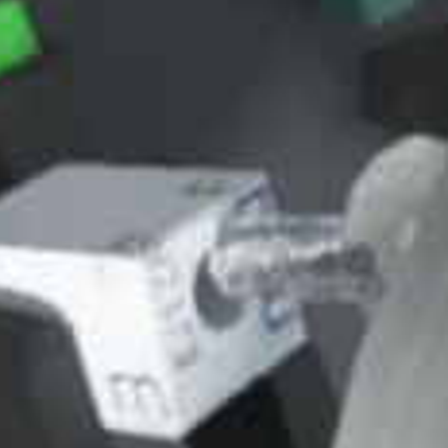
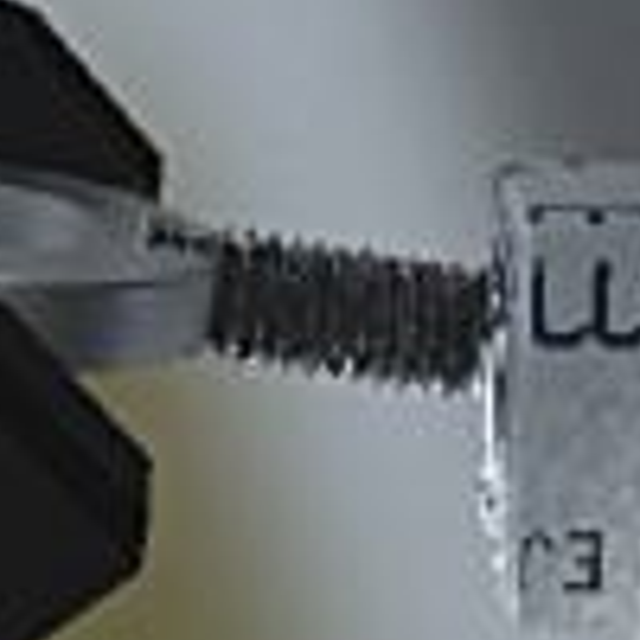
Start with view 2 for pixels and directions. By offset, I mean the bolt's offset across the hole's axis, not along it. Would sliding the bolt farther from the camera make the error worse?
Yes

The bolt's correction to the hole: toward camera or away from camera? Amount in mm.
Toward camera, 2.3 mm.

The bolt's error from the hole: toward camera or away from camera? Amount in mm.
Away from camera, 2.3 mm.

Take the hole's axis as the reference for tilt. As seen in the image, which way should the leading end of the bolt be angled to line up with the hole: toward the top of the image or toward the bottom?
top

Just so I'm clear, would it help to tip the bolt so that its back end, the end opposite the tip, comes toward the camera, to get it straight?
No

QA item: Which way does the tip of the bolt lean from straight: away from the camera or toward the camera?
The tip leans 4° away from the camera.

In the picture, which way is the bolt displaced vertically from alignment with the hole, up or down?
Up

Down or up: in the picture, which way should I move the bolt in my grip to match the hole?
down

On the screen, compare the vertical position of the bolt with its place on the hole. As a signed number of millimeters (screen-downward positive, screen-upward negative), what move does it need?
+2.1 mm
